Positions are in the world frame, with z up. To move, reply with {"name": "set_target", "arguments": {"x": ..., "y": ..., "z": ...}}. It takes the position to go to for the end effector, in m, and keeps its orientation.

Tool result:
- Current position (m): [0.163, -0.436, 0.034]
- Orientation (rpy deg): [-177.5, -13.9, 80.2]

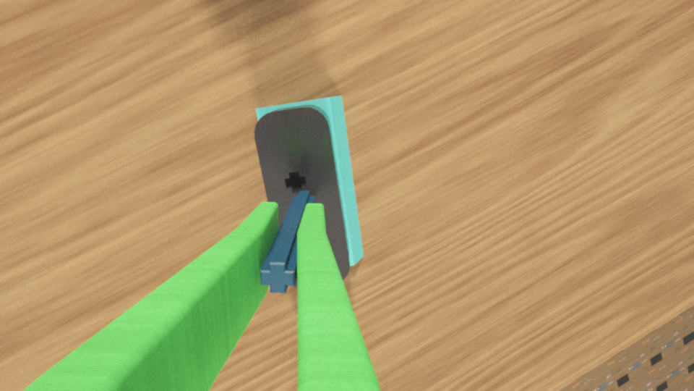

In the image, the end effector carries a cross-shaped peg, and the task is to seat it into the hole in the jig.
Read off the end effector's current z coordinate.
0.034 m
